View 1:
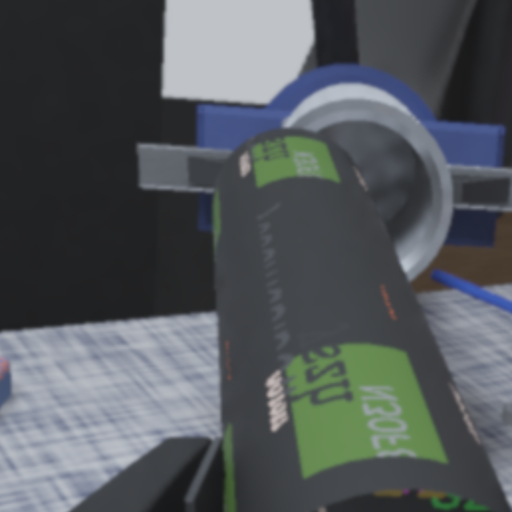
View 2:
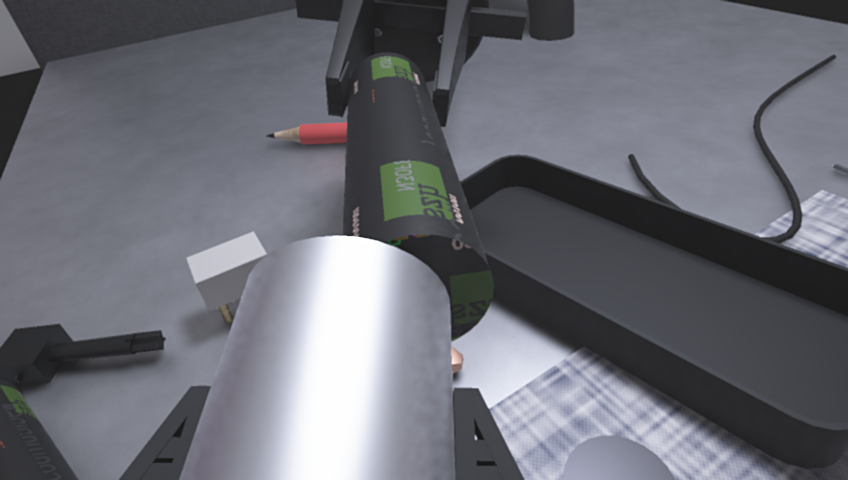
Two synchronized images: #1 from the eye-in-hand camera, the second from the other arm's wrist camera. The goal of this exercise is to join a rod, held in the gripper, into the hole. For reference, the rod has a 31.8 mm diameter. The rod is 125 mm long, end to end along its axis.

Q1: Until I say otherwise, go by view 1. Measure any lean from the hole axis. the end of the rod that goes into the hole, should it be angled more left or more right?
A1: right

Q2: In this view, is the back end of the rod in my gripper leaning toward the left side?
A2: No

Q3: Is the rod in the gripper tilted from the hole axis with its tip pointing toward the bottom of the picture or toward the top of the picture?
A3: up

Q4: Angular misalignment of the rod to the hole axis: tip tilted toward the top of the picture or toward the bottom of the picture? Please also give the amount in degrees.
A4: 10 degrees up

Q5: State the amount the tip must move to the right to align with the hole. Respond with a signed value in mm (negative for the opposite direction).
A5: 14

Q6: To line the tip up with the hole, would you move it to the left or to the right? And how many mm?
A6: 14 mm right

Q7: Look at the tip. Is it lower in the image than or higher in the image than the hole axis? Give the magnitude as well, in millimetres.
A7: 0 mm
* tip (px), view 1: (291, 207)
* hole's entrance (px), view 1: (357, 201)
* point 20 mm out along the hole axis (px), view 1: (360, 218)
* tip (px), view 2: (418, 297)
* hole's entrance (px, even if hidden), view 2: (349, 308)
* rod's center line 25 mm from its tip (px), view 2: (408, 229)
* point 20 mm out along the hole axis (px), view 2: (359, 238)
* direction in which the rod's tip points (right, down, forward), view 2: [0.11, 0.58, -0.81]
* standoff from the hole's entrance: 4 mm
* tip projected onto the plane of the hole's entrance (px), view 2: (417, 313)
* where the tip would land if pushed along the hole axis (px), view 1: (292, 204)
